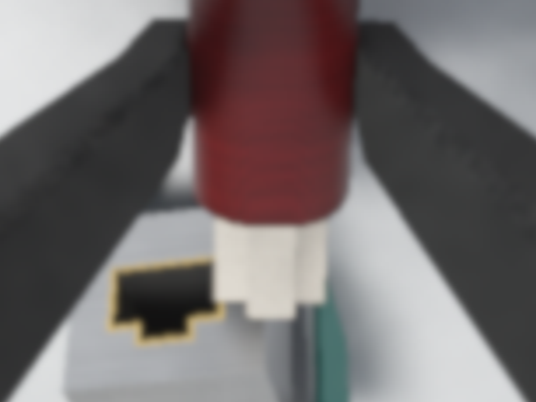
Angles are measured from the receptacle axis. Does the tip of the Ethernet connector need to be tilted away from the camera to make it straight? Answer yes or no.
yes

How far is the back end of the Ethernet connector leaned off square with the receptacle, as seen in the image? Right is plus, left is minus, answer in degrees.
14.0°

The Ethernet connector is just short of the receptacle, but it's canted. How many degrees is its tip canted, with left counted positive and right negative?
+14.0°

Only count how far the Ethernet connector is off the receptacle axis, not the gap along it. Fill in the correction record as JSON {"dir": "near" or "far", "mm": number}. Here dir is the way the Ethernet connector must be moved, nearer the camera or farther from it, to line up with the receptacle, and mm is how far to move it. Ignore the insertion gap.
{"dir": "far", "mm": 5.0}

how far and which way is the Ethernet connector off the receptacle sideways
11.1 mm right
